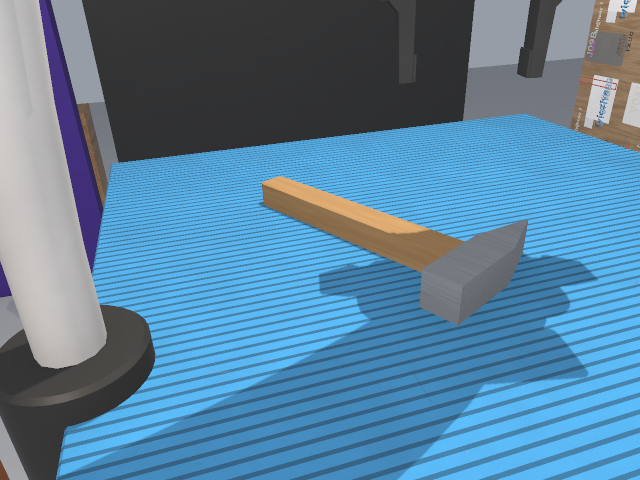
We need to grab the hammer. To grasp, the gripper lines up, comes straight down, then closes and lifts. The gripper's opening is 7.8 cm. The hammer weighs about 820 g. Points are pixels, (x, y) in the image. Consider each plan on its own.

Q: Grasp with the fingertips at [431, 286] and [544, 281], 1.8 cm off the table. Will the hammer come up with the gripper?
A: No

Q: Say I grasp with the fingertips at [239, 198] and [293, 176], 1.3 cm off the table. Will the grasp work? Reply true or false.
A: false
